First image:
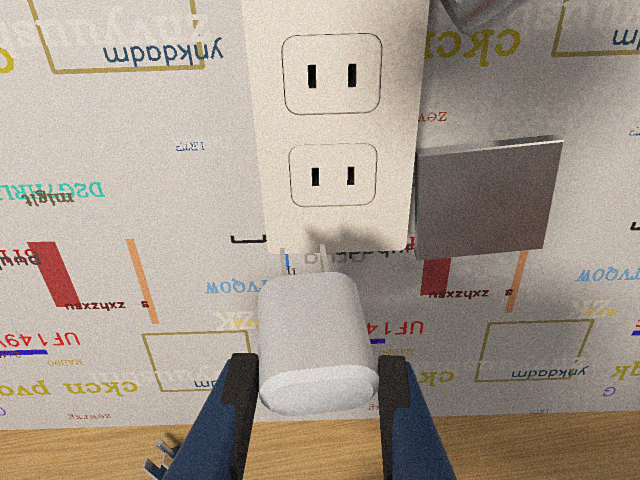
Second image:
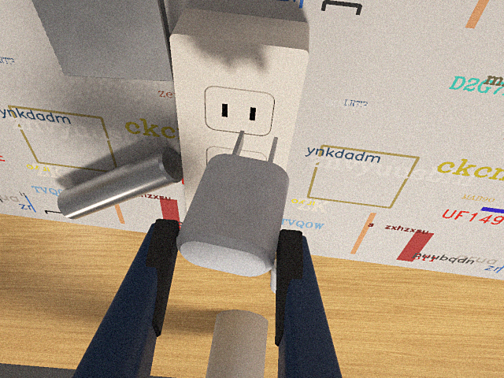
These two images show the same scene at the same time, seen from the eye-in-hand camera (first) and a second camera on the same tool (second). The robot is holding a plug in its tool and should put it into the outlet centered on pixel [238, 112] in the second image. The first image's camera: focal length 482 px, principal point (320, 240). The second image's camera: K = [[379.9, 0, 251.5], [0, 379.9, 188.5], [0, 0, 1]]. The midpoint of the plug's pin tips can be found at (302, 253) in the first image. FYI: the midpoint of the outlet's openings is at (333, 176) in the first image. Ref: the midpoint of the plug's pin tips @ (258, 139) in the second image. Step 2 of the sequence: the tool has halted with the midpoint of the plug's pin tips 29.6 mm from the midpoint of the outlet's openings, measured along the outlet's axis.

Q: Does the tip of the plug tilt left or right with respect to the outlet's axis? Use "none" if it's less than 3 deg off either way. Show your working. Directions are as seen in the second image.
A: Tip at (258, 139)
50 mm back along its center line: (225, 248)
If it were straight, that would be at (241, 254)
The difference has a component of 16.5 px left
At about 3.46 px/mm, that's 16.5 / 3.46 = 4.8 mm
Its rear end leans asin(4.8 / 50) = 6° that way, so its tip points right
=> Right

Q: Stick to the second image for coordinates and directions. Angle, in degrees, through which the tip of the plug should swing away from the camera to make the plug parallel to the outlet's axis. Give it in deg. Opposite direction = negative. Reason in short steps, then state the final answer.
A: If it were straight, the plug would be seen about 42° from end-on
It's seen about 40° from end-on
Its rear end leans 42 - 40 = 2° closer to the camera, so its tip points farther from the camera
=> -2

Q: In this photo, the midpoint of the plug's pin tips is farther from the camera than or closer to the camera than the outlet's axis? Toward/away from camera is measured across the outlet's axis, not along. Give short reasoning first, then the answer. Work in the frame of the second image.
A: The second image: tip at (258, 139), outlet at (238, 112)
The first image: tip at (302, 253), outlet at (333, 176)
Let g be the gap along the axis, d the offset away from the second image's camera, and s the offset to the right in the second image
s ≈ 10.1 mm
In the second image it looks 8.2 mm out along the axis: 0.63 g + 0.78 d - 0.04 s = 8.2
In the first image it looks 23.5 mm out along the axis: 0.46 g - 0.88 d - 0.13 s = 23.5
Solving: g = 29.5 mm, d = -12.8 mm
=> Closer

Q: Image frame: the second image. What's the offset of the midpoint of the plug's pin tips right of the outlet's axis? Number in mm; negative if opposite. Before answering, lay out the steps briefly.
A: Tip at (258, 139), outlet at (238, 112)
Gap along the axis ≈ 29.6 mm
Pushed straight in, it lands at (265, 93)
Its miss has a component of 23.1 px right
Scale that way ≈ 2.28 px/mm
Offset = 23.1 / 2.28 = 10.1 mm
=> 10.1
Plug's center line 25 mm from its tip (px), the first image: (309, 308)
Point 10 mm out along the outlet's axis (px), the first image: (334, 190)
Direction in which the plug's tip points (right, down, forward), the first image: [-0.11, -0.60, 0.79]
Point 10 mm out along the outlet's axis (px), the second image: (235, 126)
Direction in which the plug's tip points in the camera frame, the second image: [0.20, -0.71, 0.68]
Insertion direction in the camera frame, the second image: [0.11, -0.75, 0.65]
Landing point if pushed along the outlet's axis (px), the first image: (303, 205)

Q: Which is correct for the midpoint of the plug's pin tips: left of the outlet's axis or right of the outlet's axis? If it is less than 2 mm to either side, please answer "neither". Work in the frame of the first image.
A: Left

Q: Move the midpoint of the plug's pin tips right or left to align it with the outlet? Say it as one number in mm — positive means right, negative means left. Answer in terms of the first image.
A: 11.0
